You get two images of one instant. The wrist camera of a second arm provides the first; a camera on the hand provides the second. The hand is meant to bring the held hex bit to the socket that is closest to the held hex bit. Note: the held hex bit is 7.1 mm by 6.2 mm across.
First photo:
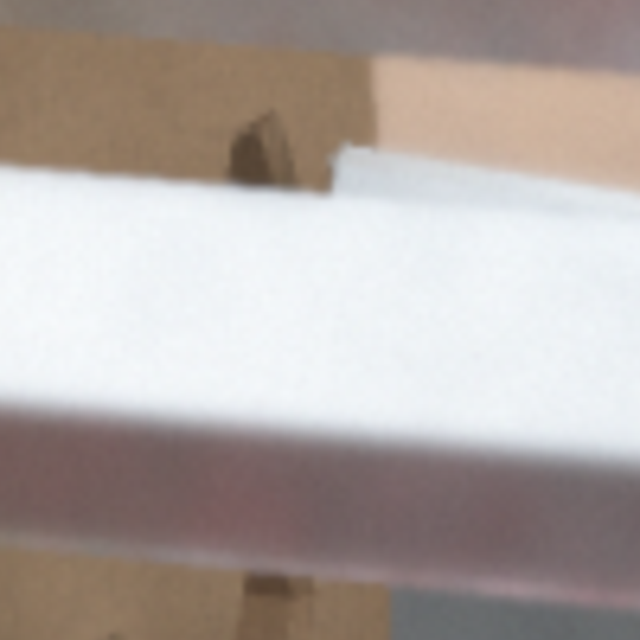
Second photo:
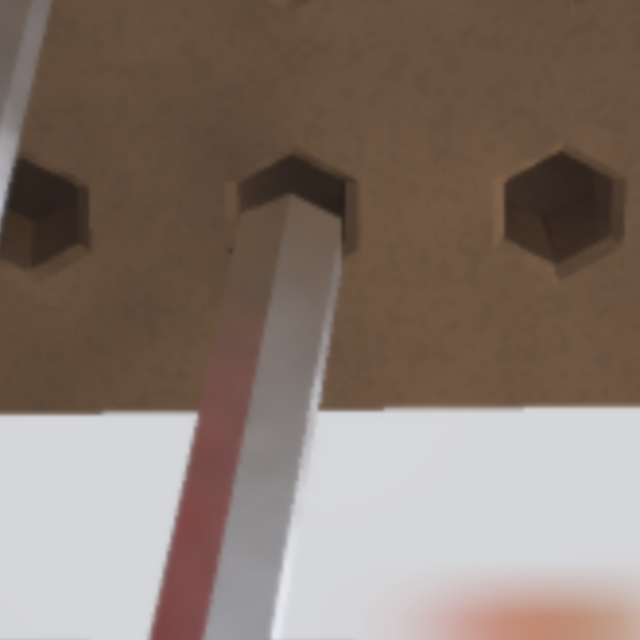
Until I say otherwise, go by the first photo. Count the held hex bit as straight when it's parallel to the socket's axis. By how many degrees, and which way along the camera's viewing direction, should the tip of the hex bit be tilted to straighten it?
18° away from the camera
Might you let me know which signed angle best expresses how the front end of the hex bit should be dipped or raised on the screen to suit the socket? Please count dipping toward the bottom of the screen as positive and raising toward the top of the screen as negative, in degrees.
+5°
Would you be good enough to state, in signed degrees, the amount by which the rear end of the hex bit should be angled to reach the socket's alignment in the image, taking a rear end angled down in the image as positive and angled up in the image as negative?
-5°
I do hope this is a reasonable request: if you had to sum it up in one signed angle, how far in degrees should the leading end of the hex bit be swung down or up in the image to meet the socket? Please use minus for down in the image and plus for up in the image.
-5°
